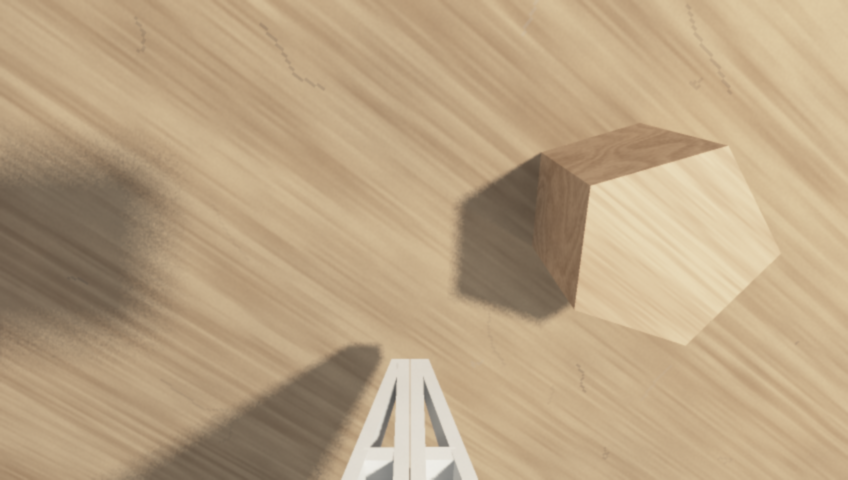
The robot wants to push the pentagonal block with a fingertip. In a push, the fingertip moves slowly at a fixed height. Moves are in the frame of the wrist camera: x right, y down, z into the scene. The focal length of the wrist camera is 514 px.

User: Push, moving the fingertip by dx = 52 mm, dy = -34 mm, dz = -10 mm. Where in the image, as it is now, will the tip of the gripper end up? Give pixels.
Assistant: (637, 227)

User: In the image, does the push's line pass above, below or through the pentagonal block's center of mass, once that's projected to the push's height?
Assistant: Through it

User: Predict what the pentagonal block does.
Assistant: It slides along with almost no turn.
